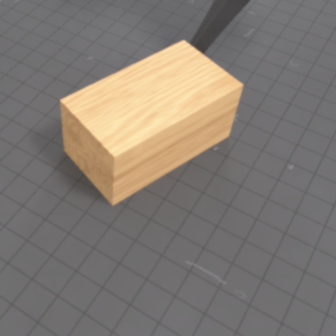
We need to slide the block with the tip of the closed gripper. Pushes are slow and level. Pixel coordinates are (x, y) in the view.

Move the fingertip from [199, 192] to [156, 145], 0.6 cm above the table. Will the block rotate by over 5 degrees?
No
